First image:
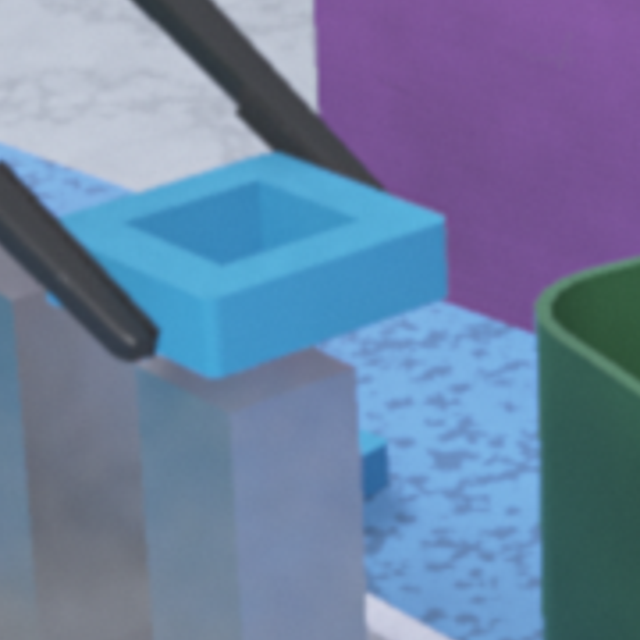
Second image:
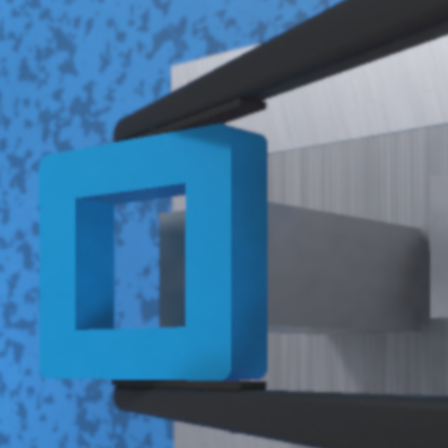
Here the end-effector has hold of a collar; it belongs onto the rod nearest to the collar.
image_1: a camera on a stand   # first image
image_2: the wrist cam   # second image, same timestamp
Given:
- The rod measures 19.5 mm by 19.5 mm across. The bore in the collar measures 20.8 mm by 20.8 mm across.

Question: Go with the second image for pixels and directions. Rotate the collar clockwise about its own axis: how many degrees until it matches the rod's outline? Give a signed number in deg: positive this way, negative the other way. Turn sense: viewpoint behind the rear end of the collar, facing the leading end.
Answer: -1
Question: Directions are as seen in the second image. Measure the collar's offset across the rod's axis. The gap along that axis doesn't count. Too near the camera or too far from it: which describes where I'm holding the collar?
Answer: Too far from it.
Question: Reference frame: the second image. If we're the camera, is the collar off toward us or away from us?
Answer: away from us
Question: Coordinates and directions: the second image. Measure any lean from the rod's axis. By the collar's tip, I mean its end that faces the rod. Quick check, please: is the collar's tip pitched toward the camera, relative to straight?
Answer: No
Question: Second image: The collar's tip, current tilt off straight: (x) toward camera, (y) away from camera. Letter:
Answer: y
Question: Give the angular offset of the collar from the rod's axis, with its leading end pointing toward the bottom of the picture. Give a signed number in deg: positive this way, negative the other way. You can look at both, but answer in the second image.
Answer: 0
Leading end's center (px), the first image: (246, 299)
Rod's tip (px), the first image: (245, 365)
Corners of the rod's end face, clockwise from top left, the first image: (134, 364), (260, 320), (356, 367), (229, 413)
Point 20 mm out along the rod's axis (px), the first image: (237, 214)
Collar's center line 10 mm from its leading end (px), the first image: (240, 222)
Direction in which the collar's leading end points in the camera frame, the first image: [0.07, 0.94, 0.34]
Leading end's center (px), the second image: (167, 263)
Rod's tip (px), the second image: (207, 266)
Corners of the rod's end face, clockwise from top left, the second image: (158, 213), (258, 199), (259, 324), (159, 329)
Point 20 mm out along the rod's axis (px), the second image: (128, 259)
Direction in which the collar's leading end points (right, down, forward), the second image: [0.72, 0.00, 0.70]
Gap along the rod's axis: 9 mm
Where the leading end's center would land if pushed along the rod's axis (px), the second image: (202, 267)
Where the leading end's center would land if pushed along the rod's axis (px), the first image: (250, 368)
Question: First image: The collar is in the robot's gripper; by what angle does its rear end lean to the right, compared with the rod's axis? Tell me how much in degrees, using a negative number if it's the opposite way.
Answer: -1
